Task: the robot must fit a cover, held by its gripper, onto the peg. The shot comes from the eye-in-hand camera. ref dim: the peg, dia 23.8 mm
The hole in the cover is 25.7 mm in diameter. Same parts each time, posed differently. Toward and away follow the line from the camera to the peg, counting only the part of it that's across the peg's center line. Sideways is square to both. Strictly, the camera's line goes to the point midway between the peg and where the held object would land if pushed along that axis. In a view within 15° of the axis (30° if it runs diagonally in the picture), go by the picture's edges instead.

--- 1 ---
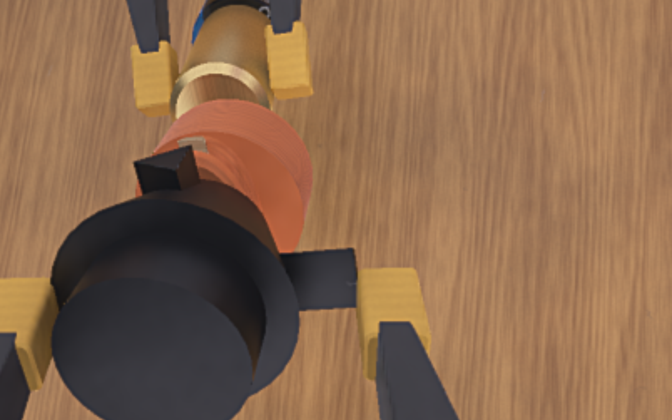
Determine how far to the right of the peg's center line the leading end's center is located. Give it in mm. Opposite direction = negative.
7
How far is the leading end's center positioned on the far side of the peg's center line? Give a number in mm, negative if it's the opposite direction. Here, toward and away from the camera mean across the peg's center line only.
1

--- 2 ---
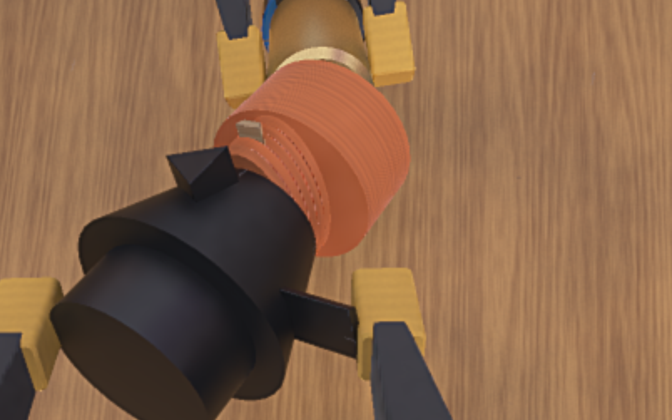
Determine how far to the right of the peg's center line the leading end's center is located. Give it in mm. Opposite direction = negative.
2
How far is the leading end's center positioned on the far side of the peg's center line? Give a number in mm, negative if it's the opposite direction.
-1

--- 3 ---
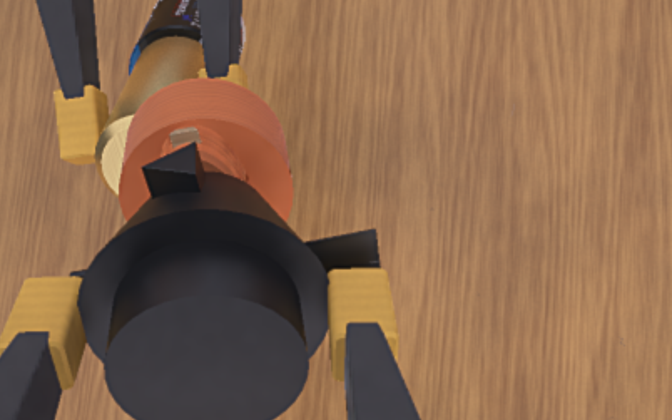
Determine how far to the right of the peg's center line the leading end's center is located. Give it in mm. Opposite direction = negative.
10
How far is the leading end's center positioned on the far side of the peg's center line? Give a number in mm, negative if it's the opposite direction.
-10

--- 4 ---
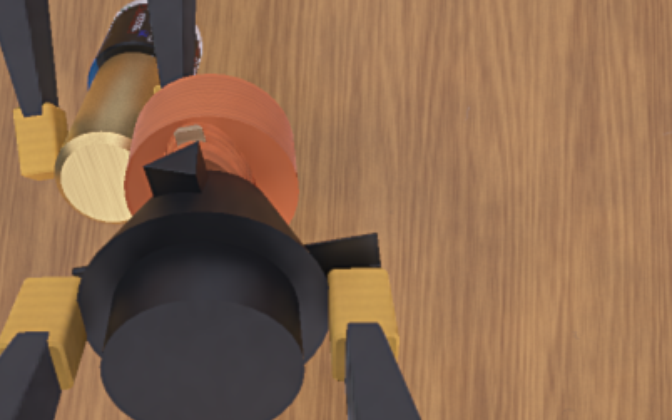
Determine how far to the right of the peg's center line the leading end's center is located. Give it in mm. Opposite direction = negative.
20
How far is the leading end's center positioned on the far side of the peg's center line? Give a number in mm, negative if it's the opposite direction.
-19

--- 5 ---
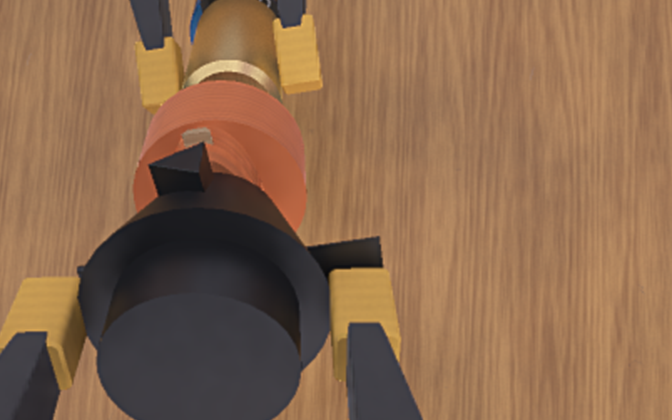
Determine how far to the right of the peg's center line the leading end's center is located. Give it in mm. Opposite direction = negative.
0
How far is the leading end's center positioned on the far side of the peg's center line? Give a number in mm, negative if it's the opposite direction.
0
